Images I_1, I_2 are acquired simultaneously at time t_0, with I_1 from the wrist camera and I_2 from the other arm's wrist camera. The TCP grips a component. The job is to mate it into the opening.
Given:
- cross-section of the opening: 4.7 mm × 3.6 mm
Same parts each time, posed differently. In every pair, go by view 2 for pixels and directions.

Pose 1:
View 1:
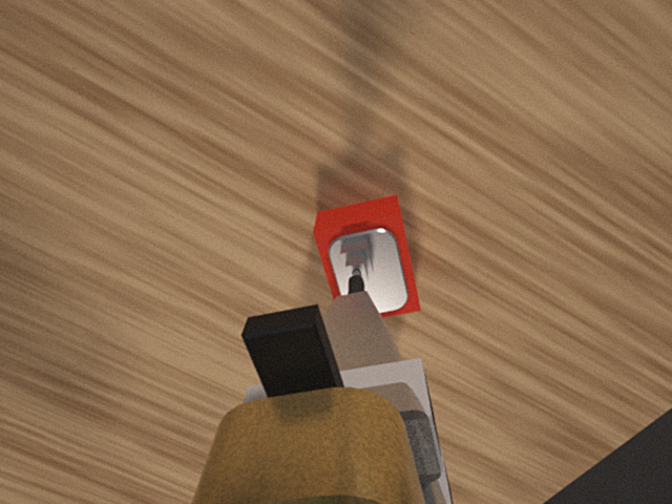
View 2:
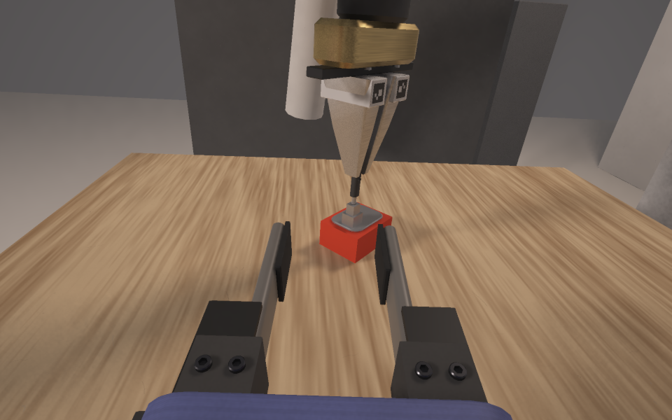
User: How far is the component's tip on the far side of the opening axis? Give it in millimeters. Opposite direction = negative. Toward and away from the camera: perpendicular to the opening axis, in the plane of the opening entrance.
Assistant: 0
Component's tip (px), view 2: (353, 203)

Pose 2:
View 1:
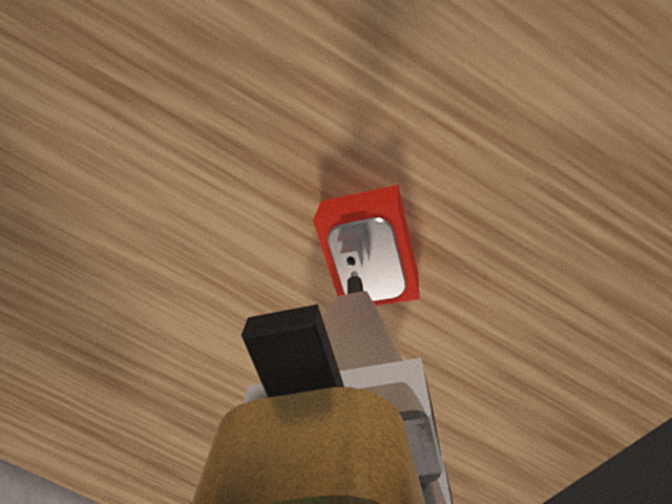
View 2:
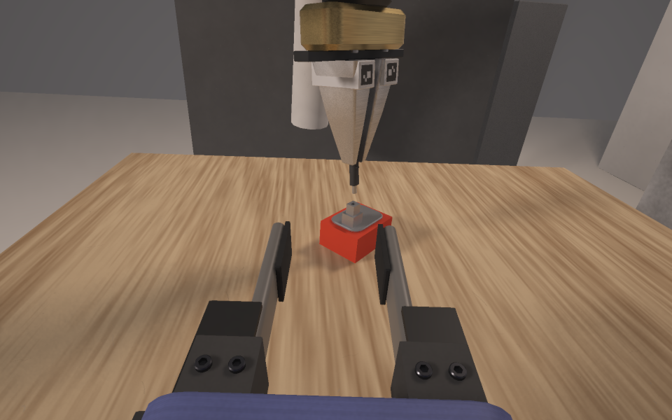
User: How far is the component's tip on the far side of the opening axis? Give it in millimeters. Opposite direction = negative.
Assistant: 3
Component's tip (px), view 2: (354, 193)

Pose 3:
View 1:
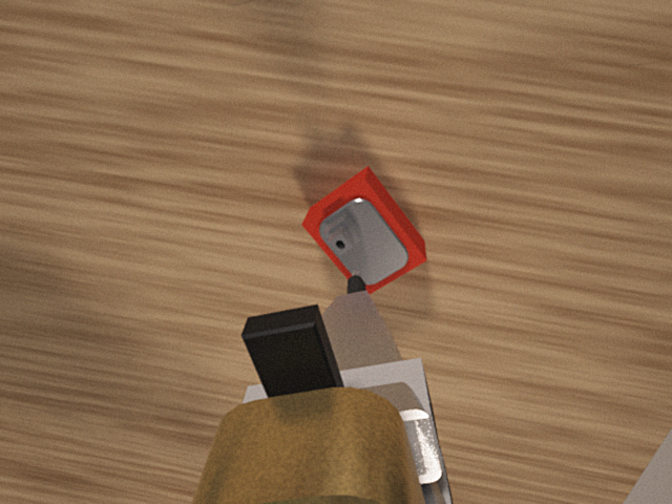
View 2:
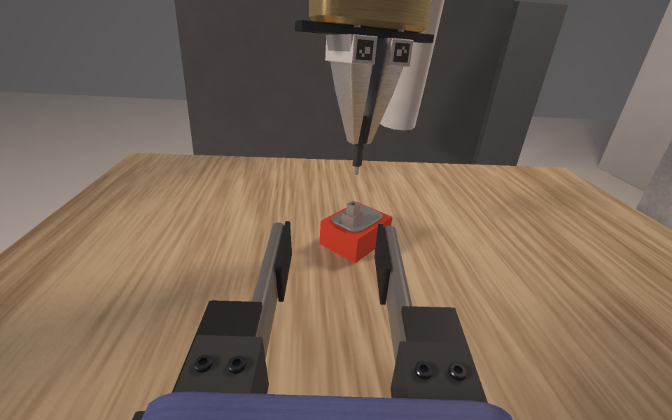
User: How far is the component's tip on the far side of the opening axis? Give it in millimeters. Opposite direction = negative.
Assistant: 10
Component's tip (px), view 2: (356, 174)

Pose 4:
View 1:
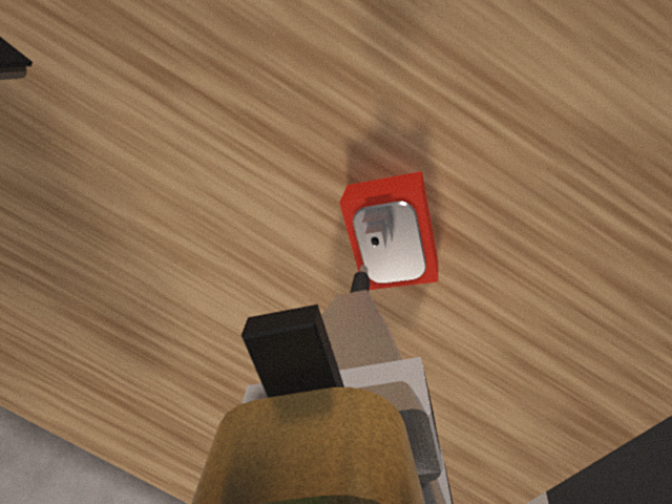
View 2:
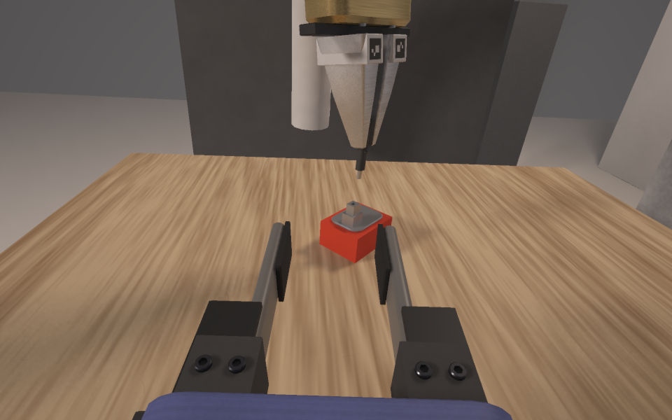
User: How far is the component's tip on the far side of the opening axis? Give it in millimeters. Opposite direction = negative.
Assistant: -1
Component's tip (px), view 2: (358, 178)
